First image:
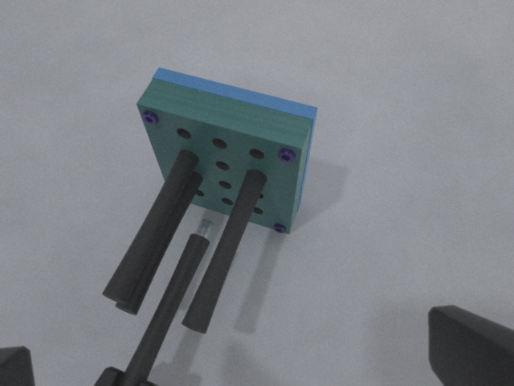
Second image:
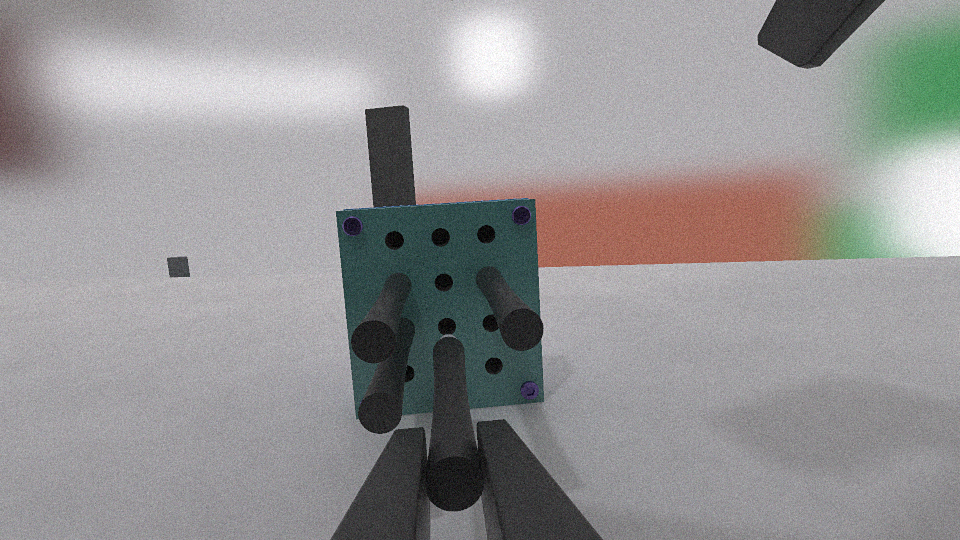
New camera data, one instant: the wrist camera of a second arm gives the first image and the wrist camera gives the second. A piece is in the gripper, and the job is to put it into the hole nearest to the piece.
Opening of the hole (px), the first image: (225, 184)
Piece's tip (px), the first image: (208, 221)
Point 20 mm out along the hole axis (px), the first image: (209, 220)
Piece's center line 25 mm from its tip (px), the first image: (184, 271)
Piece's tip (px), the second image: (448, 343)
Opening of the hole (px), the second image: (446, 326)
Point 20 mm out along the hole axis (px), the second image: (448, 342)
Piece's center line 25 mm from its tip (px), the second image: (449, 370)
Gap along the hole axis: 21 mm
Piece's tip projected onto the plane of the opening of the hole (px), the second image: (446, 326)
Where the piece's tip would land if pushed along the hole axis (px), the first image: (225, 184)
